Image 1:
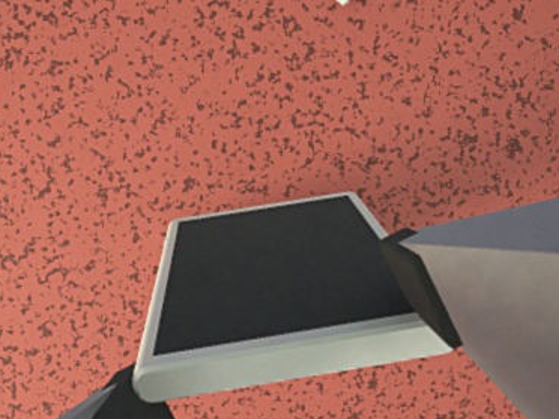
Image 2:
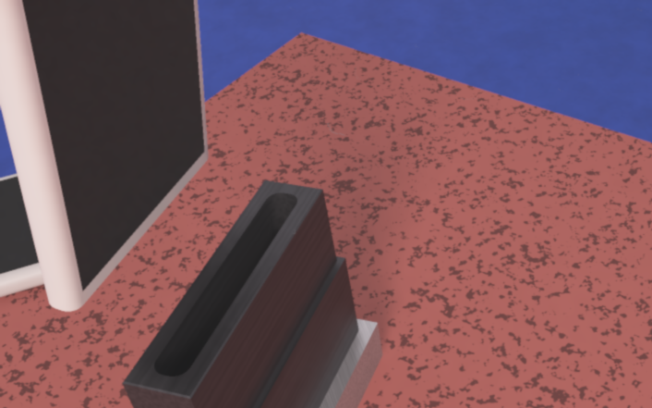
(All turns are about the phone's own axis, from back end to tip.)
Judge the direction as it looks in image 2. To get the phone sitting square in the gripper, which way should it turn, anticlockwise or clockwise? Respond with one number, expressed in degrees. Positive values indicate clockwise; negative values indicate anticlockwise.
-18
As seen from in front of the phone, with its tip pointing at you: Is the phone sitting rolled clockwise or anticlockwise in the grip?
anticlockwise
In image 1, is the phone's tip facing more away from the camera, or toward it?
away
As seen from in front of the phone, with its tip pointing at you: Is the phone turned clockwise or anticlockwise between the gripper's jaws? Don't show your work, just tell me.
anticlockwise
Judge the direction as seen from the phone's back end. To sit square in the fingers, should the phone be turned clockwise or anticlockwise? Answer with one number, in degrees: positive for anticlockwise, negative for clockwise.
+18
